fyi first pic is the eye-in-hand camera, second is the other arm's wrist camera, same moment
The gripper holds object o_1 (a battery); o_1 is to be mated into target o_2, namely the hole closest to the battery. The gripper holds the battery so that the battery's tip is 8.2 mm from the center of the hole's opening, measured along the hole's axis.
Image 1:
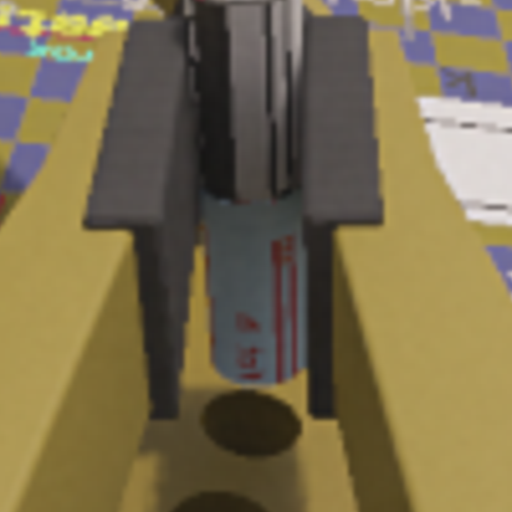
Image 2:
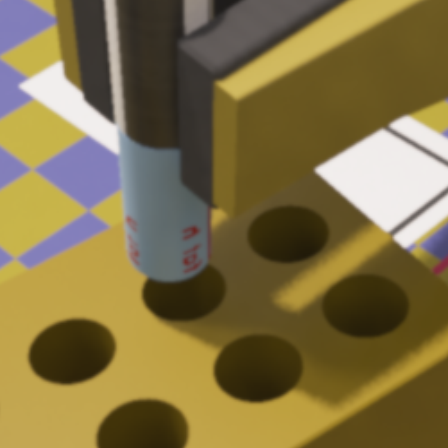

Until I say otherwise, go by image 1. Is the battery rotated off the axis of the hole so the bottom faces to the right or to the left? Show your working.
Bottom at (259, 358)
30 mm back along its center line: (249, 112)
If it were straight, that would be at (297, 115)
The difference has a component of 47.9 px to the left
At about 10.54 px/mm, that's 47.9 / 10.54 = 4.5 mm
Its upper end leans asin(4.5 / 30) = 9° that way, so its bottom points to the right
=> right
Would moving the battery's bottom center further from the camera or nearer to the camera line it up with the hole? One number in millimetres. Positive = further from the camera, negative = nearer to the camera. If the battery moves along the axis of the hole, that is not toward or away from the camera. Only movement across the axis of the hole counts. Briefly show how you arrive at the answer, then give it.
Image 1: bottom at (259, 358), hole at (251, 422)
Image 2: bottom at (169, 249), hole at (183, 290)
Let g be the gap along the axis, d the offset away from image 1's camera, and s the offset to the right in image 1
s ≈ -0.1 mm
In image 1 it looks 6.9 mm out along the axis: 0.74 g + 0.67 d = 6.9
In image 2 it looks 5.2 mm out along the axis: 0.7 g - 0.37 d + 0.61 s = 5.2
Solving: g = 8.2 mm, d = 1.3 mm
=> -1.3
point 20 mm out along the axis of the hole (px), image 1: (273, 276)
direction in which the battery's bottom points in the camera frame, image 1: [0.02, 0.86, 0.52]
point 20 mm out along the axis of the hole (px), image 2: (164, 171)
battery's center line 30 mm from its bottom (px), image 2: (162, 65)
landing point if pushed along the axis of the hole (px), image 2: (177, 295)
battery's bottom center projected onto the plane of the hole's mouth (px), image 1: (251, 415)
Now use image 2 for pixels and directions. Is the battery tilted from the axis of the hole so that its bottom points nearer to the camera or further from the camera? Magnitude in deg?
further, 7°
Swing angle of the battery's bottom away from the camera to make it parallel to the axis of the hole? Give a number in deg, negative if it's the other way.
-7
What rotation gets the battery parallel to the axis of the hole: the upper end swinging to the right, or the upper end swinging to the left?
left
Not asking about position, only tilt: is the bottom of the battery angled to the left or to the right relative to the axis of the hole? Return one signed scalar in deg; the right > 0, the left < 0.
-5
